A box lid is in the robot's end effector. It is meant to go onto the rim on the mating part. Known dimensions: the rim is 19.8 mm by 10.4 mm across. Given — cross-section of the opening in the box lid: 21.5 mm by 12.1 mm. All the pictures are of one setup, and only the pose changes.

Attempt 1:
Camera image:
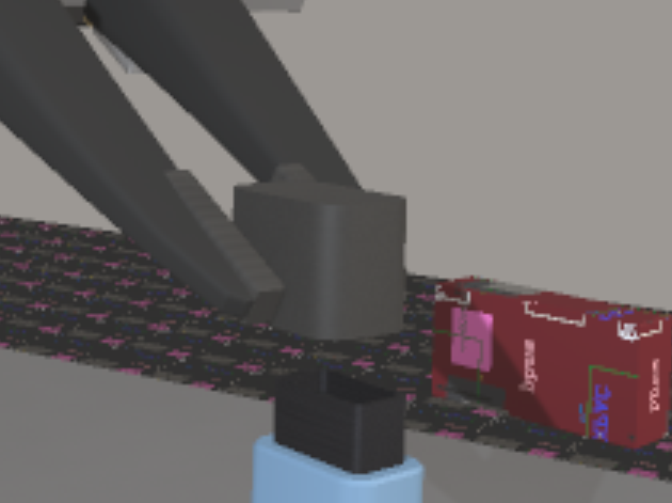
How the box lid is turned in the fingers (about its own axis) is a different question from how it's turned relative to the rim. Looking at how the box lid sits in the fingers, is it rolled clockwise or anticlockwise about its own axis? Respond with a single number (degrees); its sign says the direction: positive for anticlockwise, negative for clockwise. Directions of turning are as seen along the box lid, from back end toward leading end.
0

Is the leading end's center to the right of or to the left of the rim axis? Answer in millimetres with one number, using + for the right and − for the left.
-4.1

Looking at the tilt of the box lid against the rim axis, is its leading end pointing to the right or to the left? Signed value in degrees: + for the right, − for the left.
0

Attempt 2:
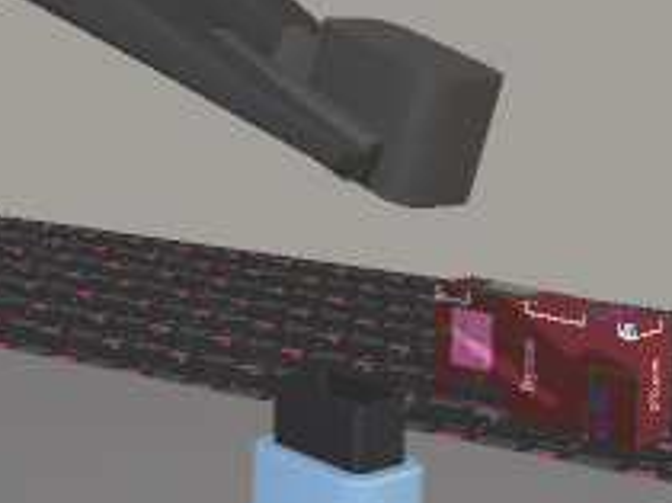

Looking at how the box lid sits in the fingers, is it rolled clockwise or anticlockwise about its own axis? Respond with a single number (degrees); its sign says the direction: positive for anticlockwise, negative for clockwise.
-21

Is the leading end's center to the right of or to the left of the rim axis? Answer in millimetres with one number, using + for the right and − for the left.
4.6

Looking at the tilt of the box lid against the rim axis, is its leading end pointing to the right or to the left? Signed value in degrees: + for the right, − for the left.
-13

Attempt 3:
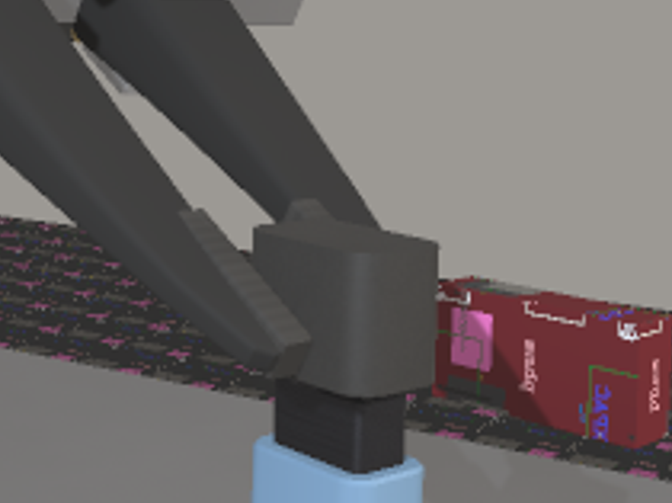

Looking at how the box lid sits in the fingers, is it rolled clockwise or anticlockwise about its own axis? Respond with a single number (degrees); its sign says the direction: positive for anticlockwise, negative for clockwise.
0

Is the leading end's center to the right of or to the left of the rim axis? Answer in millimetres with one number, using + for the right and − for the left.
-0.1

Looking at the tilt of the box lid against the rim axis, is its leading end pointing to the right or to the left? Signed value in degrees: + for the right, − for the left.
0
